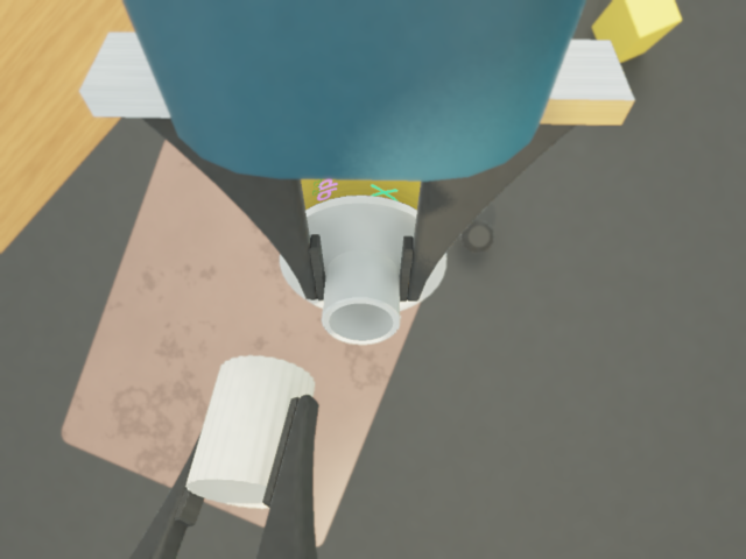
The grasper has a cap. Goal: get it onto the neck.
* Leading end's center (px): (268, 378)
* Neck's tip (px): (361, 323)
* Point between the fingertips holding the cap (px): (259, 413)
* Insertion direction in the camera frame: [0.01, -0.76, 0.65]
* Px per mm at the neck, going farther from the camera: 2.2
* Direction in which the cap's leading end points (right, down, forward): [0.08, -0.80, 0.60]
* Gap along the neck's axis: 10.1 mm
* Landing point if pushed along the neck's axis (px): (273, 348)
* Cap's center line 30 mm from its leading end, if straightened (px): (249, 488)
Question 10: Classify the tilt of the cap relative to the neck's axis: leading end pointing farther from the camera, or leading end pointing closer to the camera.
Closer
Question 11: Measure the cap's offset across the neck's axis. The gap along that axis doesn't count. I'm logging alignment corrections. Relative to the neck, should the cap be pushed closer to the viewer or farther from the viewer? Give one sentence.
It should be pushed closer to the viewer.
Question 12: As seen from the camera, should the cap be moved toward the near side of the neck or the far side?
near
